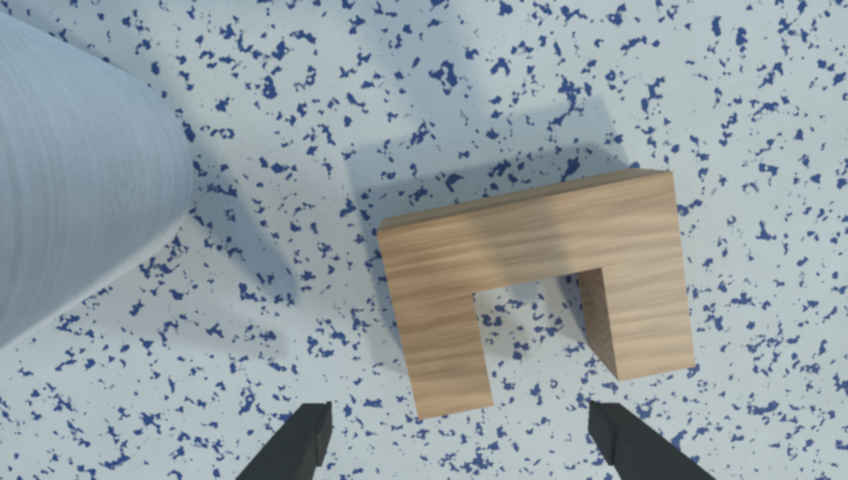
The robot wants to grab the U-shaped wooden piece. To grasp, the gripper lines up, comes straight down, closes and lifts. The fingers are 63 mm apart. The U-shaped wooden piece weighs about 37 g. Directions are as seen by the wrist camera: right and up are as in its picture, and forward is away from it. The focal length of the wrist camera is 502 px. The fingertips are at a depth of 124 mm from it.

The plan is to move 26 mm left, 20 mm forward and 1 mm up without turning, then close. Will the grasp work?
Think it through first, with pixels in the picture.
Open fingertips: (255, 387) and (475, 386)
Their height above the table: 9 mm
Way in: a finger hits the U-shaped wooden piece at (485, 397).
Answer: No
